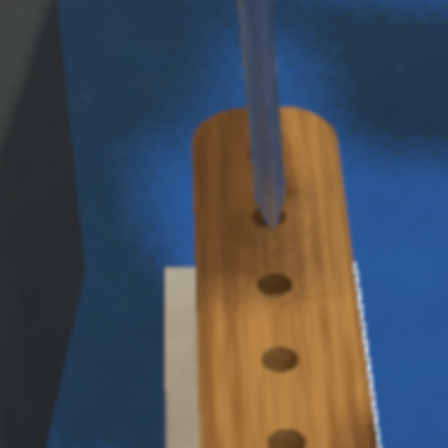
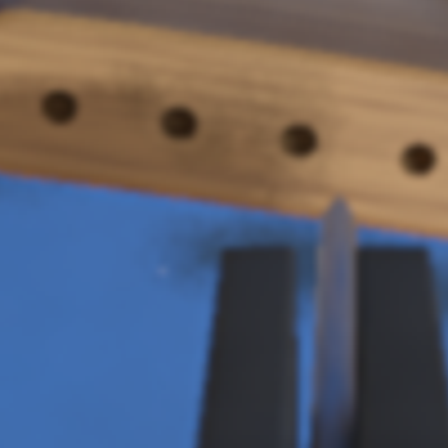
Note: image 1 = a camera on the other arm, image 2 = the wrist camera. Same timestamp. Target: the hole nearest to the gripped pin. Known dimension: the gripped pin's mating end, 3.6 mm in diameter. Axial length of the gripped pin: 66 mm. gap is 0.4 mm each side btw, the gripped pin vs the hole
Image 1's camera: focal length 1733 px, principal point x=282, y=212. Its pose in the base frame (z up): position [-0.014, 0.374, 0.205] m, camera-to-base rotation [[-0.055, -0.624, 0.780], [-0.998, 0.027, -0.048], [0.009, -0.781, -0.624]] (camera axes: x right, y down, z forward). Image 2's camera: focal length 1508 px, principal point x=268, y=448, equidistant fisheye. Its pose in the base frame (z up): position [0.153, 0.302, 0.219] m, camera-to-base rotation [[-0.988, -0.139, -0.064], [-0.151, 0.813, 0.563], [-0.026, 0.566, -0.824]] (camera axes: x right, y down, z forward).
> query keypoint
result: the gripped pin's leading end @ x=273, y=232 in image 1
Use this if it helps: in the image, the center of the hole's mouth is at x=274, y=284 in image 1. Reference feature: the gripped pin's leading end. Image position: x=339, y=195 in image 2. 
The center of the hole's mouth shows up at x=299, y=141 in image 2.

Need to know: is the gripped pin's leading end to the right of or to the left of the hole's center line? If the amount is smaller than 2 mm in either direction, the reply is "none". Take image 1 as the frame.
none
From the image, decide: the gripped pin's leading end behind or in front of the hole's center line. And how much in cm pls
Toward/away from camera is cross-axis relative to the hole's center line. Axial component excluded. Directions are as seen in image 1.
0.4 cm in front
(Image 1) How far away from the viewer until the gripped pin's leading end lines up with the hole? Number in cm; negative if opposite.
0.4
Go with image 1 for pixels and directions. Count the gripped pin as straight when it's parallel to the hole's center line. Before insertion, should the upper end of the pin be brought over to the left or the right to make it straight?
right
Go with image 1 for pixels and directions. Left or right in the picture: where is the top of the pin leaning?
Left
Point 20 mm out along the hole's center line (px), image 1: x=275, y=151
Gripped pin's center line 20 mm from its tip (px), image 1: x=261, y=87
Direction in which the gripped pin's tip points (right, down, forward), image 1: [0.06, 0.79, 0.61]
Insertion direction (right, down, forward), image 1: [-0.01, 0.78, 0.62]
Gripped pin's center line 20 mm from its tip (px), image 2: x=335, y=300
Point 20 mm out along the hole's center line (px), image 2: x=297, y=221
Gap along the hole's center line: 1.2 cm
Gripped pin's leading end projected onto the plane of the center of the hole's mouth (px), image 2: x=337, y=150
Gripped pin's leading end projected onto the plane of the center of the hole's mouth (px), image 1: x=272, y=308
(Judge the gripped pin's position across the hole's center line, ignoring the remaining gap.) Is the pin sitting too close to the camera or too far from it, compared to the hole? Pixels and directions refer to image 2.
Too far
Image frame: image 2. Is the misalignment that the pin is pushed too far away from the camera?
Yes
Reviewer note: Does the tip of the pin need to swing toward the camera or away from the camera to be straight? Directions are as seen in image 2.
The tip needs to swing 3° away from the camera.
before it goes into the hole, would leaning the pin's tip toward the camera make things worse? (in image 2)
yes
